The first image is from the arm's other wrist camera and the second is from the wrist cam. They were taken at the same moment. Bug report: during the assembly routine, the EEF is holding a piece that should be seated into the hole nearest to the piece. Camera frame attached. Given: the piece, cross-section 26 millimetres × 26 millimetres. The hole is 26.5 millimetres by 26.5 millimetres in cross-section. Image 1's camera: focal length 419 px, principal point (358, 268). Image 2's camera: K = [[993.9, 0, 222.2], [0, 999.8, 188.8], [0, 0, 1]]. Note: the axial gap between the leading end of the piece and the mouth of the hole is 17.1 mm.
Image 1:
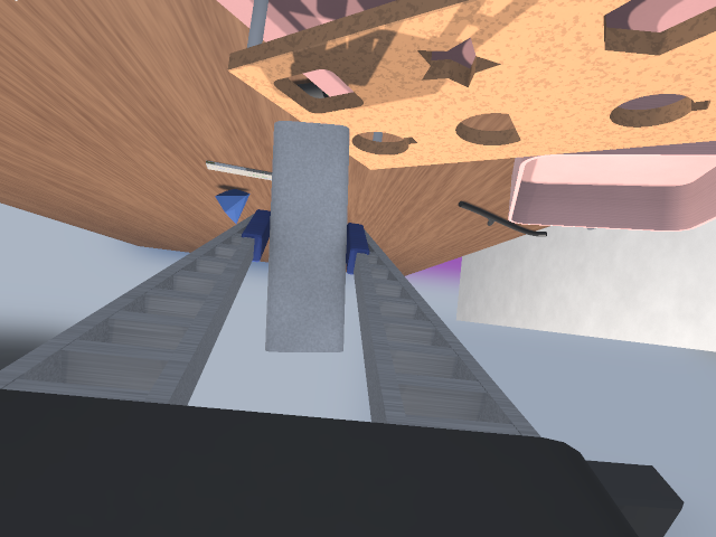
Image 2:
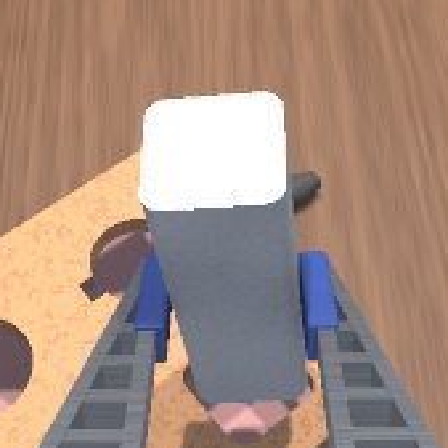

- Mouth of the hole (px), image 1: (319, 93)
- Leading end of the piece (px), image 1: (311, 137)
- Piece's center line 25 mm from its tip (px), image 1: (309, 204)
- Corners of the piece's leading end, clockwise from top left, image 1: (273, 119), (351, 125), (343, 151), (277, 146)
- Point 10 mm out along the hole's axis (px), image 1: (316, 119)
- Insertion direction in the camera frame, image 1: [0.12, -0.99, 0.09]
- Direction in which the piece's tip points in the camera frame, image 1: [0.03, -1.00, 0.06]
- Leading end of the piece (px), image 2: (251, 351)
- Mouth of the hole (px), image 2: (248, 380)
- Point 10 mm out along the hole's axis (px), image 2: (248, 362)
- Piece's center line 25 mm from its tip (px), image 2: (241, 297)
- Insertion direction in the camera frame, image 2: [0.02, 0.59, 0.81]
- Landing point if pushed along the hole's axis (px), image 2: (251, 382)
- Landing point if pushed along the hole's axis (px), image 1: (317, 92)

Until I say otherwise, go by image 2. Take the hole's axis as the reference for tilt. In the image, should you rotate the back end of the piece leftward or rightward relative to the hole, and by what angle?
Rightward, 5°
